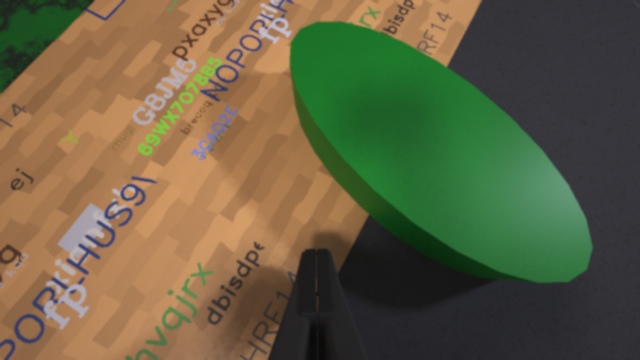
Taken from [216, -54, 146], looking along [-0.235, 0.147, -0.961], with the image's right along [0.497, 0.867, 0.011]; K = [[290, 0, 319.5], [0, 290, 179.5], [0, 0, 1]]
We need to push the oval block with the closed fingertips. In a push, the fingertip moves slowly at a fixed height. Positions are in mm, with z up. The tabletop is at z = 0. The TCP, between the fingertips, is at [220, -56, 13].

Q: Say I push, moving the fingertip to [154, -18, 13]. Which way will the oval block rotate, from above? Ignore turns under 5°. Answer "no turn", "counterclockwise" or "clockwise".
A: clockwise

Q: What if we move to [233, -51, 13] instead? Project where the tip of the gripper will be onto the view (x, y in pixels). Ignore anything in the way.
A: [341, 295]

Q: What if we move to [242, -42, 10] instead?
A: [370, 301]
